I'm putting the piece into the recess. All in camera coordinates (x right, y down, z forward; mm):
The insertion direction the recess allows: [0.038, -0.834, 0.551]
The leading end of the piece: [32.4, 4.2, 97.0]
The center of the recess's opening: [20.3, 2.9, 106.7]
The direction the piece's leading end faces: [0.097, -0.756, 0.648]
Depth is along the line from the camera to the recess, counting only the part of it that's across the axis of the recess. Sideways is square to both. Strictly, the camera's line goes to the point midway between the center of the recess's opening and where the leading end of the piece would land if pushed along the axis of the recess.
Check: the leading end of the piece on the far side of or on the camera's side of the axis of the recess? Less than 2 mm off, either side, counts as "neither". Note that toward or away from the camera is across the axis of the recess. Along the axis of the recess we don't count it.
Camera's side
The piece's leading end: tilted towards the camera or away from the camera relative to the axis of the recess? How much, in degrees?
Away, 8°
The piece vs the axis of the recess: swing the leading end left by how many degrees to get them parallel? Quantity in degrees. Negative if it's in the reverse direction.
+1
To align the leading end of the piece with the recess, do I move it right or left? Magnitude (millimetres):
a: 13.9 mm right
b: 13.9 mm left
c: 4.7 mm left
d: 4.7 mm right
b
